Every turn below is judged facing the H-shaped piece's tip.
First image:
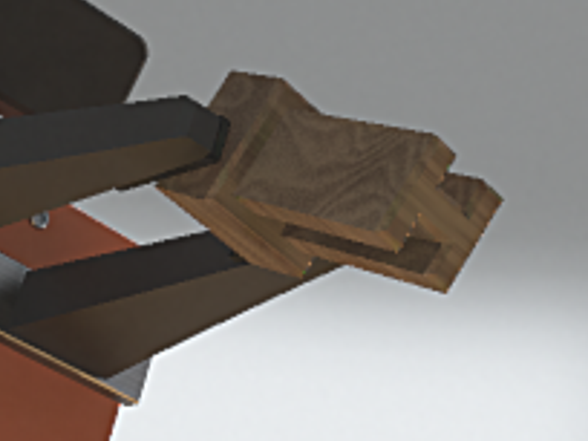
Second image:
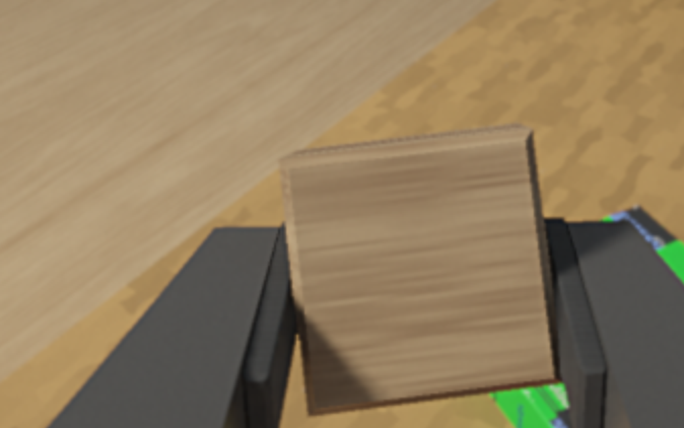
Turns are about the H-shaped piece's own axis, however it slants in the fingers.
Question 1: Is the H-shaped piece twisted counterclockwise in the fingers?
No
